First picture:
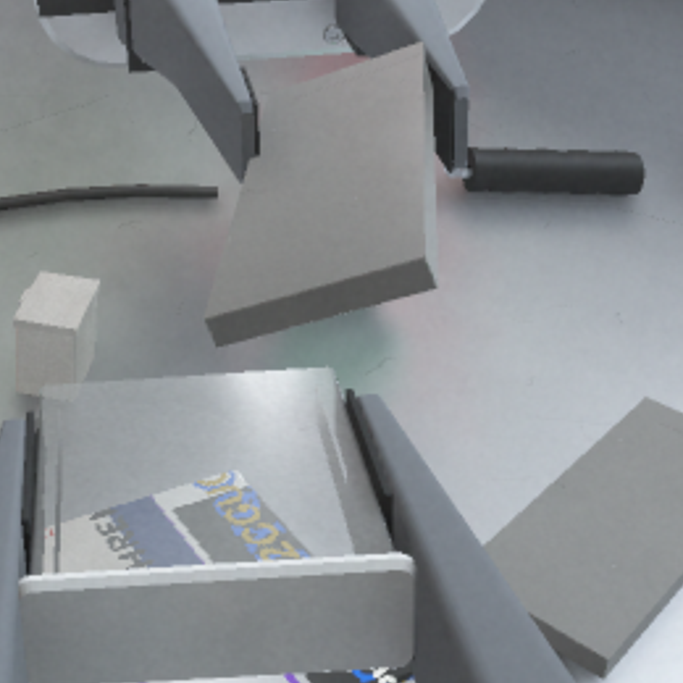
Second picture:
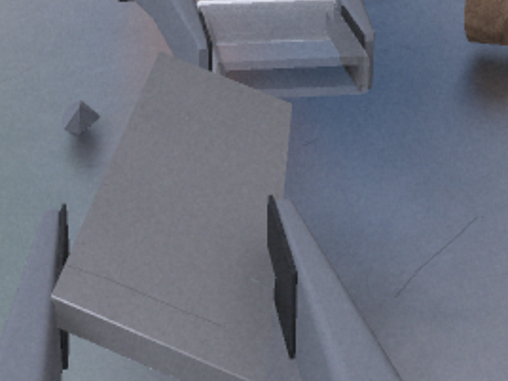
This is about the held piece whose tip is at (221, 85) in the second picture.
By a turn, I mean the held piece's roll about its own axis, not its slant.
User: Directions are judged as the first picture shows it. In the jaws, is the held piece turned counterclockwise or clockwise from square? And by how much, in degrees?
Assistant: counterclockwise, 20.7°
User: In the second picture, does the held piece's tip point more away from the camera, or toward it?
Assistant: away
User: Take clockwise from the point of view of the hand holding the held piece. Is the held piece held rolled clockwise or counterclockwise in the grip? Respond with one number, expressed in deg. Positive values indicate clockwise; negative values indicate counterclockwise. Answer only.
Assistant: 20.7
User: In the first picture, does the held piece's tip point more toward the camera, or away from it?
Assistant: toward
